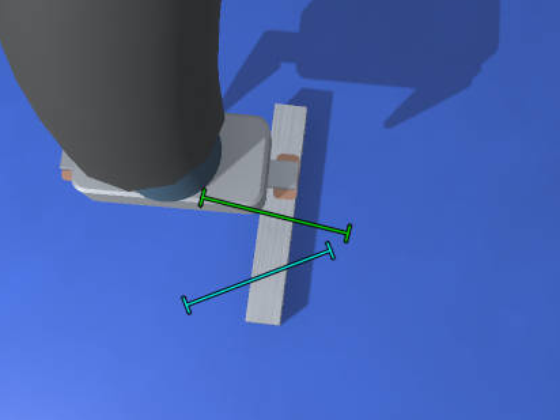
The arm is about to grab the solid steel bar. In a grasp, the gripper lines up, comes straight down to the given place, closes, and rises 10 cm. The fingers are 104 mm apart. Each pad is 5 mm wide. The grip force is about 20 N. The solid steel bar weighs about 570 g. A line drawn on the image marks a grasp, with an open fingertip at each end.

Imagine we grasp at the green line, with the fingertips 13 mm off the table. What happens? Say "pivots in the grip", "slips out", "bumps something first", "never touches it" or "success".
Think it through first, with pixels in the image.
Open fingertips: [202, 197] and [347, 233]
Way in: clear.
The fingers overlap it by 8 mm from their tips.
Width at the pads: 22 mm
Once gripped, the pads press on it about 5° from head-on.
Weight: about 570 g
Center of mass: [277, 213], 3 mm horizontally from the middle of where it's gripped
The pads can hold that.
Answer: success
